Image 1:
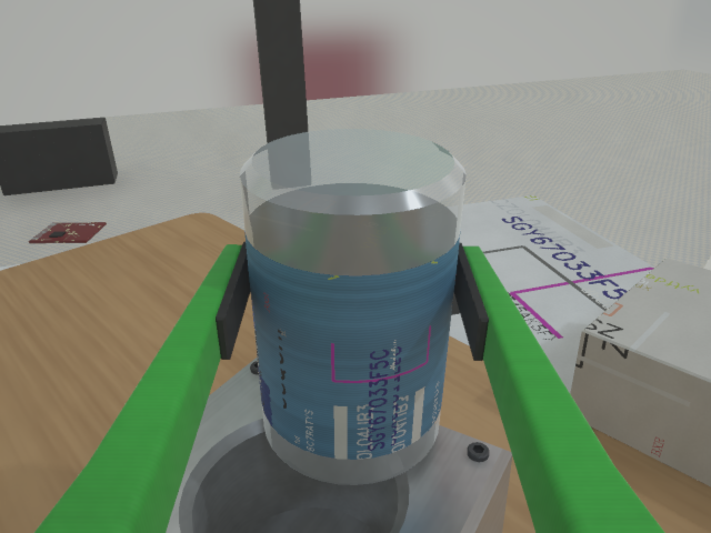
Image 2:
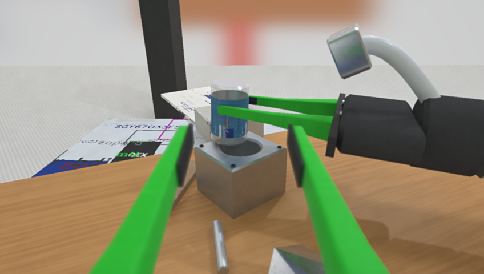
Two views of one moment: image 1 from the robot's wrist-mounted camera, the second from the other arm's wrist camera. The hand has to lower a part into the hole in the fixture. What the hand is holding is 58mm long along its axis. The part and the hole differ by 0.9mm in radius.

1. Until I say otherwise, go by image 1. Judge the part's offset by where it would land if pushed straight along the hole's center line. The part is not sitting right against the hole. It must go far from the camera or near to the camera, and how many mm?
Near to the camera, by 15.8 mm.
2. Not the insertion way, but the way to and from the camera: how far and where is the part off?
15.8 mm too far from the camera
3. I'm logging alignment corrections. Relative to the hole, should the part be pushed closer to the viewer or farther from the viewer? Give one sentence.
It should be pushed closer to the viewer.
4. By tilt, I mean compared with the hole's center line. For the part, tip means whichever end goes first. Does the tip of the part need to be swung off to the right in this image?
Yes.
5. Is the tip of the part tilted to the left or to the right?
The tip is tilted to the left.
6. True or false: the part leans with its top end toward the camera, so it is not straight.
True
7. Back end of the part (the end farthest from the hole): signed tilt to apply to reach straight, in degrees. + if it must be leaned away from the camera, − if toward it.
3°
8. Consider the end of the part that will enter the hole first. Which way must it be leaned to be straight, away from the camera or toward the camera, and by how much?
Toward the camera, 3°
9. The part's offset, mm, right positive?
12.0 mm
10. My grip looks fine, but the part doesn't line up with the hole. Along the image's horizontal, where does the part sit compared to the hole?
To the right of it.
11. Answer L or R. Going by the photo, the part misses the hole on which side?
R
